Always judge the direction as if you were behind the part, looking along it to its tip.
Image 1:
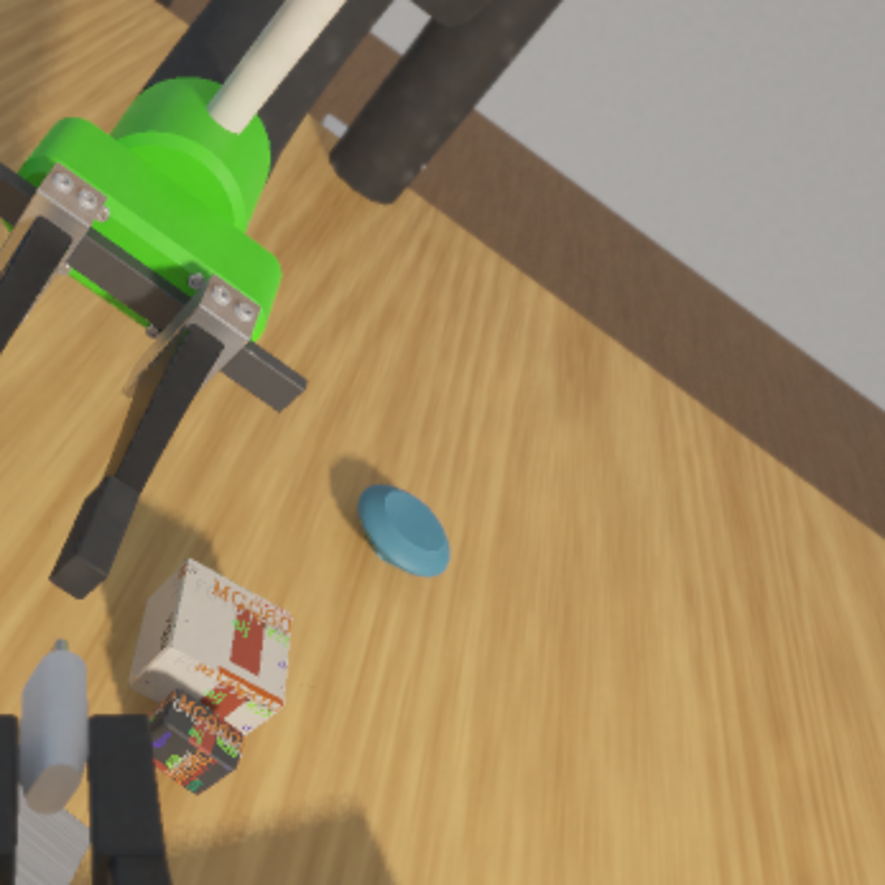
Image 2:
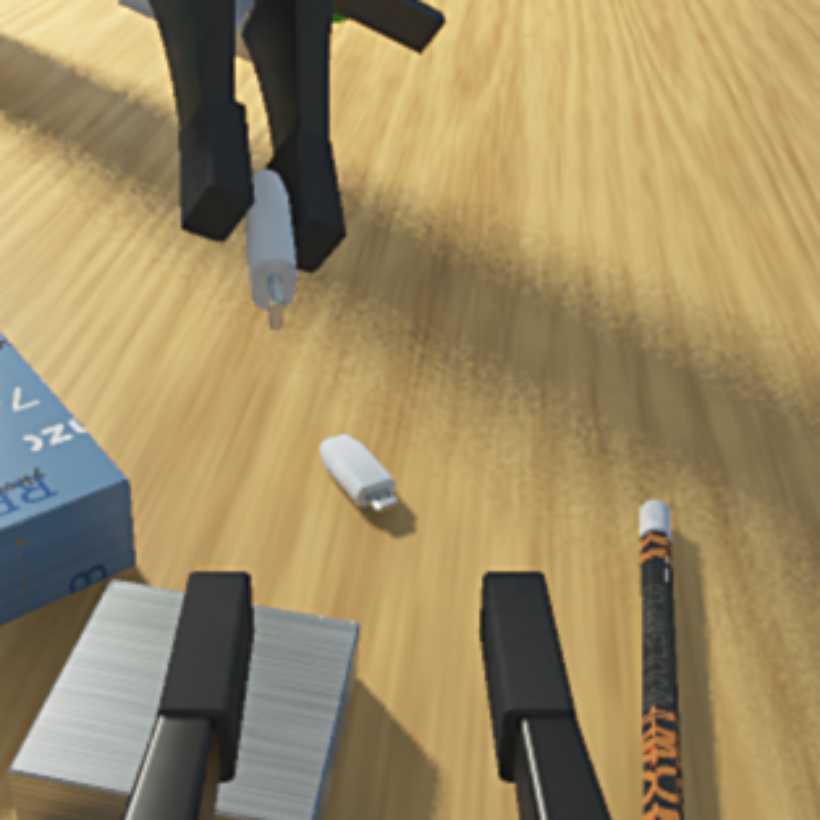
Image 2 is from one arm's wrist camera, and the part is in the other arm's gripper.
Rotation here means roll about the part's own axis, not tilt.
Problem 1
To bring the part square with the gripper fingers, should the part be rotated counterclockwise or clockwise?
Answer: Counterclockwise
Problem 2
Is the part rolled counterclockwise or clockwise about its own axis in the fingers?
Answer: Clockwise
